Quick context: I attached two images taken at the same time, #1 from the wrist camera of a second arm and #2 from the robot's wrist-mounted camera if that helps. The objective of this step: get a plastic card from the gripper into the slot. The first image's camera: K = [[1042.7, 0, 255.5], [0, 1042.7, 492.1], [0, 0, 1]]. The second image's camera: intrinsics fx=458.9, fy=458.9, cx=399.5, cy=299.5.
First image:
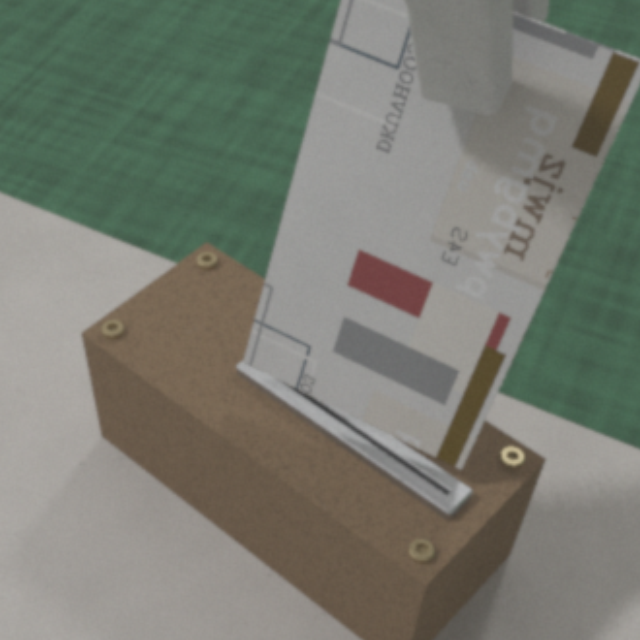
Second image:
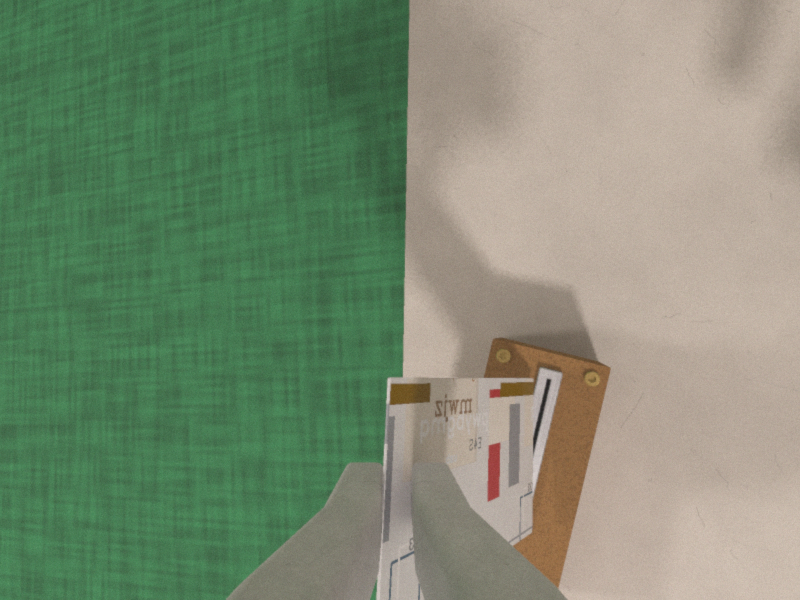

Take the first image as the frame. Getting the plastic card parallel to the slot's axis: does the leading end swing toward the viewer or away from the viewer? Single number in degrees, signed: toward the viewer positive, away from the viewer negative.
-17.2
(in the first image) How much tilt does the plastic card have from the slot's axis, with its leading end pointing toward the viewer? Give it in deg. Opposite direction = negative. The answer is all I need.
17.2
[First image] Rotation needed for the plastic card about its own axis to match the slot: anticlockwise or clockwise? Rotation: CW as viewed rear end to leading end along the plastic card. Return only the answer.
clockwise
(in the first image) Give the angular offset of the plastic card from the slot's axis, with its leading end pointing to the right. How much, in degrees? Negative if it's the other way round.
-11.3
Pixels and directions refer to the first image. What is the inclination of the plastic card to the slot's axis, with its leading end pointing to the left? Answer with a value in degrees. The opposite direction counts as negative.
11.3
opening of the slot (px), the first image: [349, 424]
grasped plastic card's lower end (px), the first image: [349, 414]
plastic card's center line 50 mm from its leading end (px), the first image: [425, 203]
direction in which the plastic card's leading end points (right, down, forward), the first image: [-0.23, 0.75, 0.61]
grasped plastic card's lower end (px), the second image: [531, 453]
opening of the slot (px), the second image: [532, 450]
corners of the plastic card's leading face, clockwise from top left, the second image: [531, 381], [533, 382], [532, 527], [530, 527]
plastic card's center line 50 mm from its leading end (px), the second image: [464, 476]
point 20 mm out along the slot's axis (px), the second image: [530, 465]
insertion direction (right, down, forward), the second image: [0.30, 0.07, 0.95]
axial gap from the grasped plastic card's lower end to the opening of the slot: 3.5 mm
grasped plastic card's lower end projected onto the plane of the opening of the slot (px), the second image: [532, 451]
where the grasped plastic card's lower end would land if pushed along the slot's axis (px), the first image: [348, 424]
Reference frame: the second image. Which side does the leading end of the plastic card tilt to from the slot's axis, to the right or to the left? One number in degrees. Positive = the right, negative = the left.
19.9
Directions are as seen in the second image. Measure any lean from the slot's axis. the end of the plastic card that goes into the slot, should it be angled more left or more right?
left
